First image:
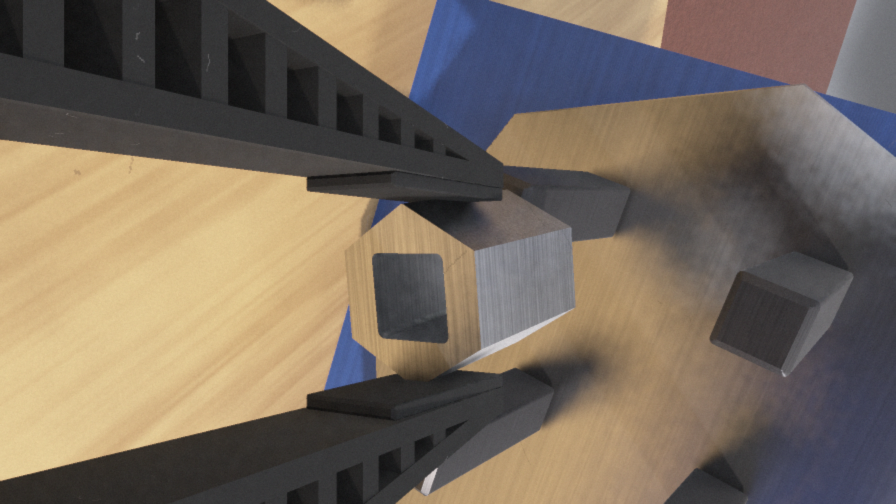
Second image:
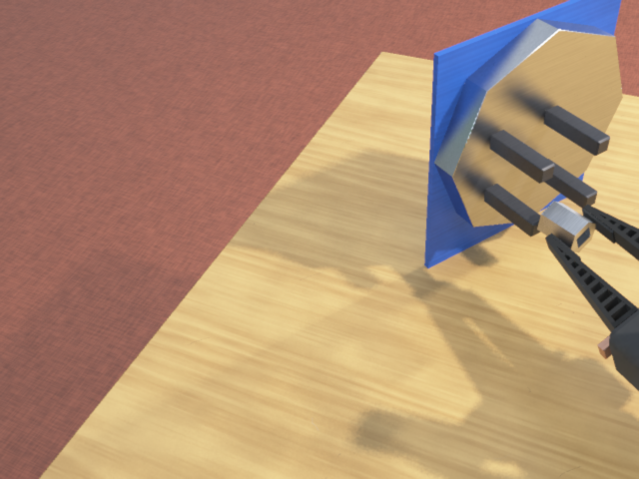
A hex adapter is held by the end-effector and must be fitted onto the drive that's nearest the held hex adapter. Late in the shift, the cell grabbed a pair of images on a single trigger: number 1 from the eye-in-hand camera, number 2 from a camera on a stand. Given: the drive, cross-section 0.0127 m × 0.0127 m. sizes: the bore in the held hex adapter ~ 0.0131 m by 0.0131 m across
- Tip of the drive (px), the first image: (491, 206)
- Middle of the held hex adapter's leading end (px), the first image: (513, 266)
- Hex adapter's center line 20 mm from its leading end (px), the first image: (450, 285)
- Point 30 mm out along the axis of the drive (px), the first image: (393, 208)
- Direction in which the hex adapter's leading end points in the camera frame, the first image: [0.57, -0.14, 0.81]
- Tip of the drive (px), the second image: (538, 228)
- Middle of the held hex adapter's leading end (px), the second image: (549, 216)
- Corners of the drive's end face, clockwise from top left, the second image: (534, 225), (544, 220), (543, 231), (532, 236)
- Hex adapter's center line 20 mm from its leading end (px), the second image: (571, 230)
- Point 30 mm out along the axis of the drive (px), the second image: (568, 251)
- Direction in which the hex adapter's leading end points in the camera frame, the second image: [-0.60, -0.52, 0.61]
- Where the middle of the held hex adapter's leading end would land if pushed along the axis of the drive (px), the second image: (548, 215)
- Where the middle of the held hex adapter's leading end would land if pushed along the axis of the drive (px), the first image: (516, 265)
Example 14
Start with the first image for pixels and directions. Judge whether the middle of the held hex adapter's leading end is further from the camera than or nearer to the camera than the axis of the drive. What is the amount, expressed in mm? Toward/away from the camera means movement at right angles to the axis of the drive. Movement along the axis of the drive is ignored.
4.0 mm nearer
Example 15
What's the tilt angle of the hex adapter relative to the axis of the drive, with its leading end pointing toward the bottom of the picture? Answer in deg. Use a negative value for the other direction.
-4
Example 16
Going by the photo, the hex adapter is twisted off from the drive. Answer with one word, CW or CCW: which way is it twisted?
CCW
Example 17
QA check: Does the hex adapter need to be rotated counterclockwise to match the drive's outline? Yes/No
No
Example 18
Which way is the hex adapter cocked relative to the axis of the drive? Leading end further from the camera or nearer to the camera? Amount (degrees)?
2° nearer
